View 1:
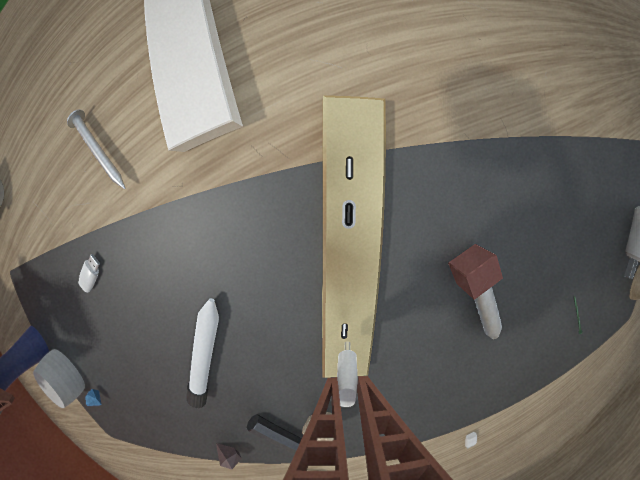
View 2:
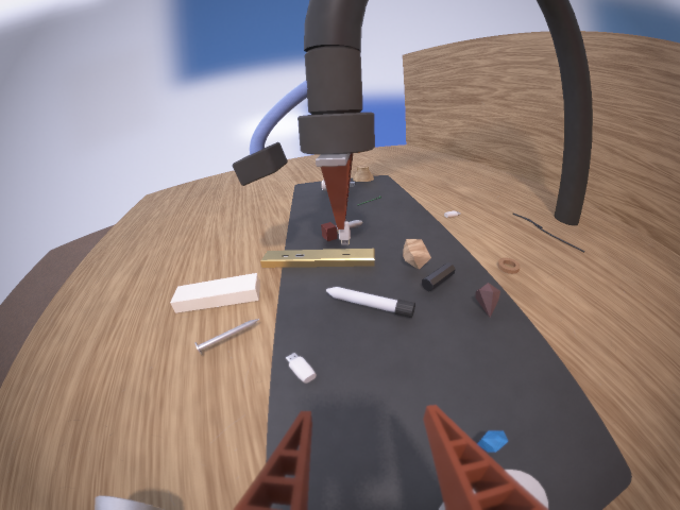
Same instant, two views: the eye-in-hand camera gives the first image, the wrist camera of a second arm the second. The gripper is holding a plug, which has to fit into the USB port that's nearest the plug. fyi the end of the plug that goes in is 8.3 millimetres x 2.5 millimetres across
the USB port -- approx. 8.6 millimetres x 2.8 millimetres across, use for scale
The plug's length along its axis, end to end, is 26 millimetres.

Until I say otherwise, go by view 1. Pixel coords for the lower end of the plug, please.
(347, 349)
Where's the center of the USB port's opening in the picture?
(344, 331)
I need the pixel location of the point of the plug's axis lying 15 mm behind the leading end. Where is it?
(346, 375)
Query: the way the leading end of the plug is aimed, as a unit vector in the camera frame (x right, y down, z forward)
[0.09, -0.27, 0.96]
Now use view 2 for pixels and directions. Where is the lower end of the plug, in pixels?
(345, 244)
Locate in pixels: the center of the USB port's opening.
(346, 254)
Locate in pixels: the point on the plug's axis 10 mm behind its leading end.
(344, 236)
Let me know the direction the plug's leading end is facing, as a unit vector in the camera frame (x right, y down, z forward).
[0.09, 0.79, 0.61]
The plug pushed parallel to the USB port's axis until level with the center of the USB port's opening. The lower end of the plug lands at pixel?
(346, 254)
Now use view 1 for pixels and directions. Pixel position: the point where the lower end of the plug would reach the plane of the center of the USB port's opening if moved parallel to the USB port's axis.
(344, 331)
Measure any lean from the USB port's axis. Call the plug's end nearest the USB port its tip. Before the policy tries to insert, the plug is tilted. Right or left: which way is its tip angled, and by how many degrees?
Right, 6 degrees
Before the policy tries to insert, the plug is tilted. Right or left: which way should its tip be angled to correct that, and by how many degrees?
Left, 6 degrees
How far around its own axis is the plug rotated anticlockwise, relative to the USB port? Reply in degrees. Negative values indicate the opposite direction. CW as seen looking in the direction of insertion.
0
